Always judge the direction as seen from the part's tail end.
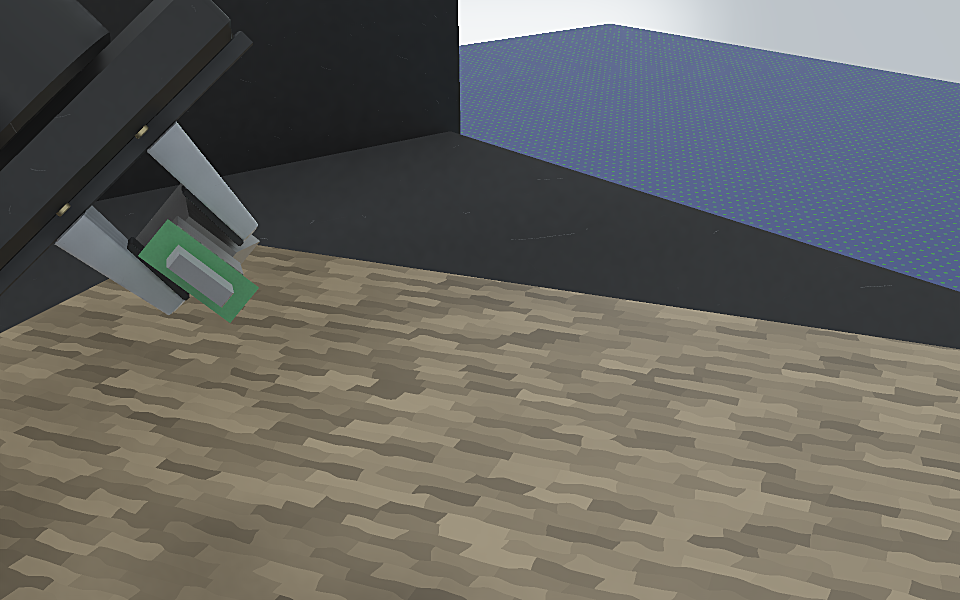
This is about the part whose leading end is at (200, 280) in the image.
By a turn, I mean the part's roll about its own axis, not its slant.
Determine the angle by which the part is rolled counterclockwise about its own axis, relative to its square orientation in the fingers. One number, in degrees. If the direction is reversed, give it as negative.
-6
